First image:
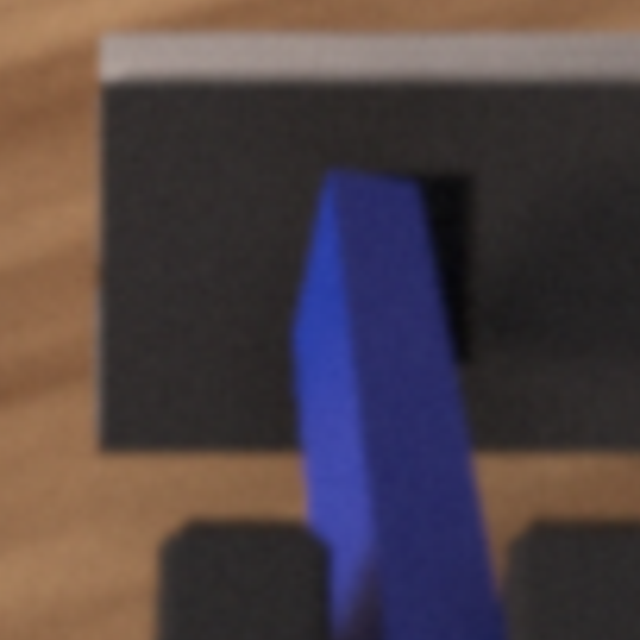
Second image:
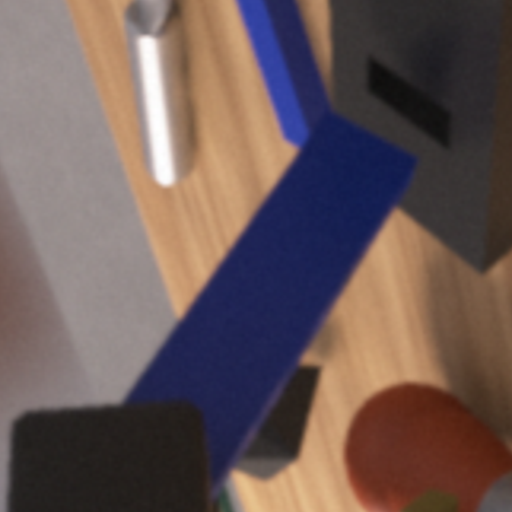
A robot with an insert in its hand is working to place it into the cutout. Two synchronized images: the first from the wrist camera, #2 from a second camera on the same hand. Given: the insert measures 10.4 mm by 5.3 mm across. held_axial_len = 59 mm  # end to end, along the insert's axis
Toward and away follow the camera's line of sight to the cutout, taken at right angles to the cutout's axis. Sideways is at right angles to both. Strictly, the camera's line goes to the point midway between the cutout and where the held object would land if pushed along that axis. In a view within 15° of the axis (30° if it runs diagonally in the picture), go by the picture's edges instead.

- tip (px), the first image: [355, 259]
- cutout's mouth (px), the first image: [425, 268]
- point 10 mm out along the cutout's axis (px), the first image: [429, 287]
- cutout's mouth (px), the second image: [407, 101]
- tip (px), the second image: [368, 148]
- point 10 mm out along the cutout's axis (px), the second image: [338, 157]
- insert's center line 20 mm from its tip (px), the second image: [274, 289]
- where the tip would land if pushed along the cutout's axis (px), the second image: [400, 122]
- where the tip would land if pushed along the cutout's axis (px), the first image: [356, 251]
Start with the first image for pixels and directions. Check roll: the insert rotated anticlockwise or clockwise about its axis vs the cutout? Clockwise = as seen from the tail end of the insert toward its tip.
clockwise
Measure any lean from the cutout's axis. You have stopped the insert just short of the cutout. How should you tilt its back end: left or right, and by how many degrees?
Left, 3.6°
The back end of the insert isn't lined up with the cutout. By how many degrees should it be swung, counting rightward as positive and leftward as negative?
-3.6°
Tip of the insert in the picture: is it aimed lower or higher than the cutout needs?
higher
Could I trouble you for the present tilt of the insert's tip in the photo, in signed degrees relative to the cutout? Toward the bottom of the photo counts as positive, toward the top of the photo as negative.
-17.9°
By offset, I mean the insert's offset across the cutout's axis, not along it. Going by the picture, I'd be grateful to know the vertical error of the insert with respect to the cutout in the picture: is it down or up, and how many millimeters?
Up, 1.0 mm
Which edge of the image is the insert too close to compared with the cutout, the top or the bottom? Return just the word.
top
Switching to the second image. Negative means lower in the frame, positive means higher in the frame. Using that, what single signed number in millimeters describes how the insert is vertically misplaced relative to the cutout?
-1.1 mm
